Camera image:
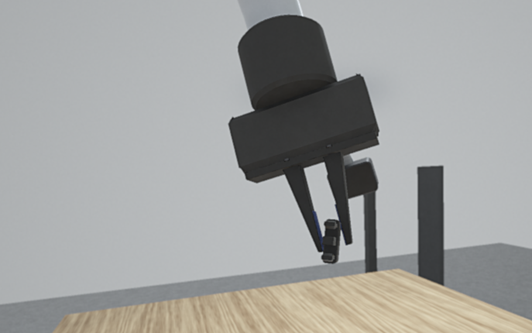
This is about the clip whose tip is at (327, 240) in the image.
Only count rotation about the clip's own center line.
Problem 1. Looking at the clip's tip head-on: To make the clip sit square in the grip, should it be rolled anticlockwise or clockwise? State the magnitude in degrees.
anticlockwise, 20°
